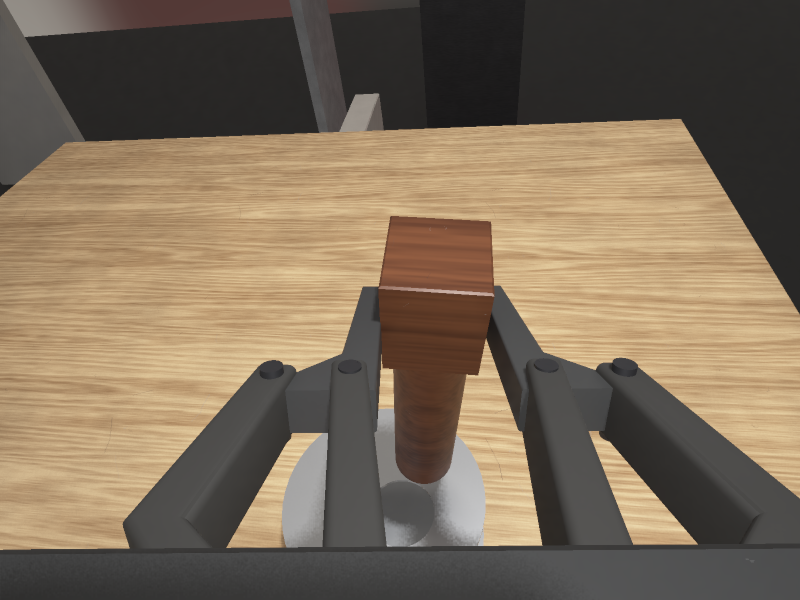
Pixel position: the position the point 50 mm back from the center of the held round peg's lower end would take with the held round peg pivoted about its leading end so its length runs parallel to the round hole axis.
(413, 387)

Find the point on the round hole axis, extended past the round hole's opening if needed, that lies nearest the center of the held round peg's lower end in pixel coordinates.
(395, 488)

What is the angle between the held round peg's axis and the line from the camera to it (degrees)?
24°

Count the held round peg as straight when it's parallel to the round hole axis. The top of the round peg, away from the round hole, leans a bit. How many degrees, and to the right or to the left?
5° to the right

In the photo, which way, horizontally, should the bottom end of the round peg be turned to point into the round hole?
Right

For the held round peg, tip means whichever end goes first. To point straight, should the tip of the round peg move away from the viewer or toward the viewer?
toward

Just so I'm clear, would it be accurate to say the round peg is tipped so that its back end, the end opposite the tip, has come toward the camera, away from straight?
Yes

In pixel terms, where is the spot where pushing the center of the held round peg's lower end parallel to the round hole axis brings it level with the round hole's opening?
(426, 482)

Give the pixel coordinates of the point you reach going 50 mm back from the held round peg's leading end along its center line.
(428, 394)

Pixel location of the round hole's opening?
(401, 511)

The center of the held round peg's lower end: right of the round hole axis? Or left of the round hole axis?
right

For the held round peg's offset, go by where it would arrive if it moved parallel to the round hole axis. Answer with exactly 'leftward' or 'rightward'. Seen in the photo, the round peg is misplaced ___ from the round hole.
rightward

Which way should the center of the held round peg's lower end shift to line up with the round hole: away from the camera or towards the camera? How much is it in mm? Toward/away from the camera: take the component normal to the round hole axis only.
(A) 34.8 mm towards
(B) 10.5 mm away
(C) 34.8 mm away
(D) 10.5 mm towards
D

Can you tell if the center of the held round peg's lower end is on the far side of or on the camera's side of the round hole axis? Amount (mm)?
far side, 10.5 mm

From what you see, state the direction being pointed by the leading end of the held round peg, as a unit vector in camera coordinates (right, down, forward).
[0.00, 0.67, 0.75]

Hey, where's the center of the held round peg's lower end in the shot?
(423, 458)

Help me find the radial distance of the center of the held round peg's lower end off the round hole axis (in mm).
16.9 mm
